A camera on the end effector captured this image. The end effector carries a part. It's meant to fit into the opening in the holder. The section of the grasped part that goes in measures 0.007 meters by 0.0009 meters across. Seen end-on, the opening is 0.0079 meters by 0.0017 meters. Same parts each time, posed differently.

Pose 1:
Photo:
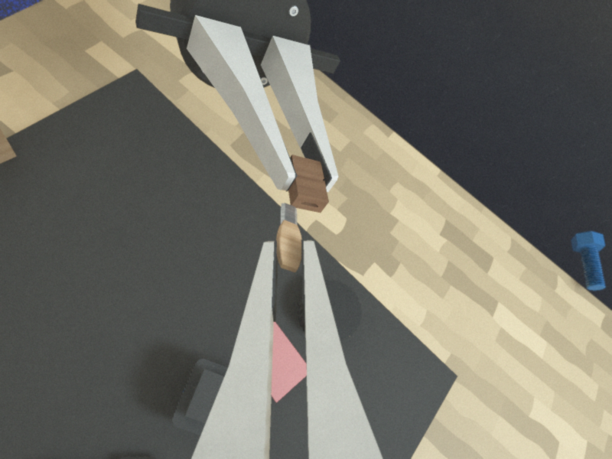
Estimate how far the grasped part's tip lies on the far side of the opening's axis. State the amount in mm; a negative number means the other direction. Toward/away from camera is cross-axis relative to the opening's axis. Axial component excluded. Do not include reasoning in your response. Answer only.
-2

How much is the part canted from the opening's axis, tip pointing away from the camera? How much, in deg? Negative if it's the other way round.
8
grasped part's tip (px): (289, 205)

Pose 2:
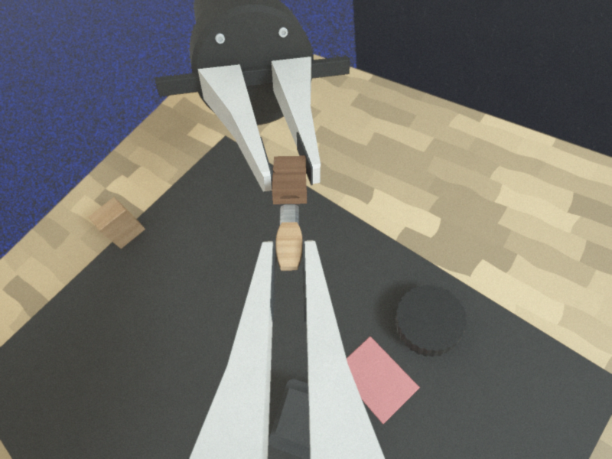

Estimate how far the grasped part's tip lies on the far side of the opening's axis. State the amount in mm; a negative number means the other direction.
0

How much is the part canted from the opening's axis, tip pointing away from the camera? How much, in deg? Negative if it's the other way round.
0
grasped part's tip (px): (289, 205)

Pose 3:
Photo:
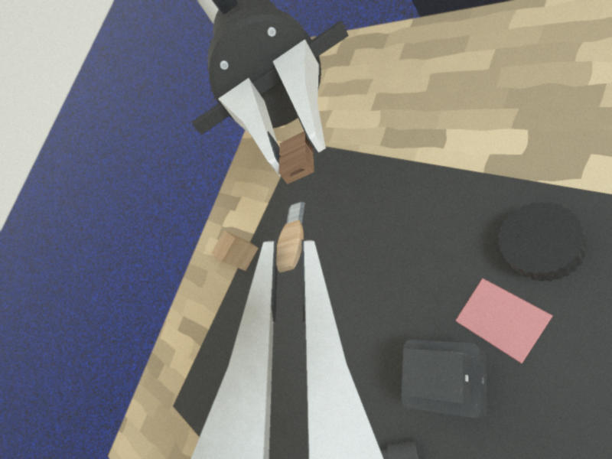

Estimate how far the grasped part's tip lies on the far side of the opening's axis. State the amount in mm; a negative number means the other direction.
-3

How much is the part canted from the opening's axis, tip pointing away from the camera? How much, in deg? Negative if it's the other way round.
-2
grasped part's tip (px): (296, 204)

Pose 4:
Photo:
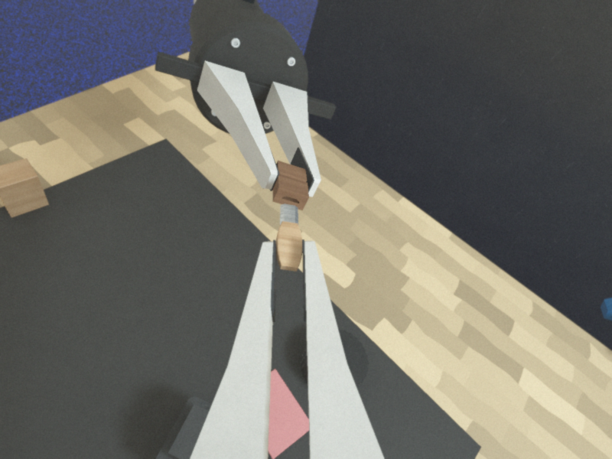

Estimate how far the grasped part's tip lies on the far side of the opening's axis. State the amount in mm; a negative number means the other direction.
-5

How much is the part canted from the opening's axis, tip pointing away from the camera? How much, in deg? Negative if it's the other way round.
-7
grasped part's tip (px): (289, 205)

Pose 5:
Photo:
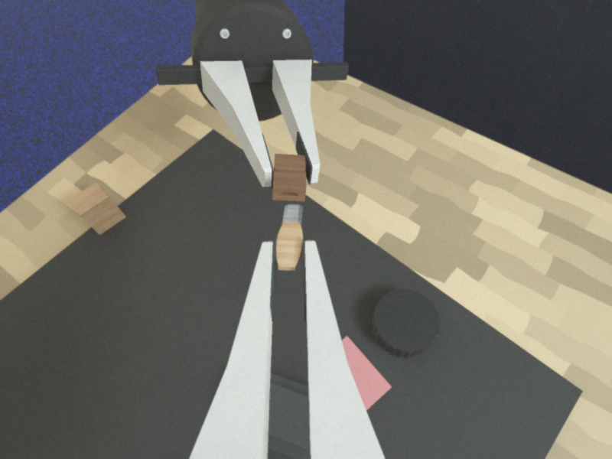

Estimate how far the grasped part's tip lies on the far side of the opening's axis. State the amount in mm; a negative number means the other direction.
-3

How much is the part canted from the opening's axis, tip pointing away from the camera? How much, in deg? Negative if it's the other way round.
0
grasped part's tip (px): (293, 205)

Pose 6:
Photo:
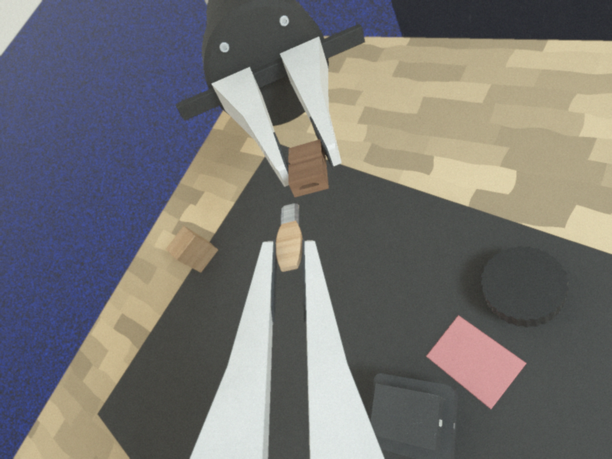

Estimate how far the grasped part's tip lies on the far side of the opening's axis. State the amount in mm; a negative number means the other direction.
10

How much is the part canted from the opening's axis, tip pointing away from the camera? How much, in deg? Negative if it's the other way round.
0
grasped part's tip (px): (289, 205)

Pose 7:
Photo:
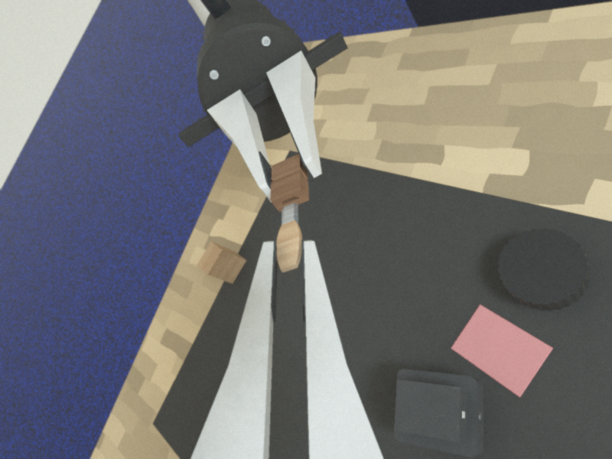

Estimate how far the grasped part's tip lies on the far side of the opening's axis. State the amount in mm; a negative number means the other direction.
0

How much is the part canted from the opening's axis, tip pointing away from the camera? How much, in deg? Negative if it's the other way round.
0
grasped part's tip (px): (289, 205)
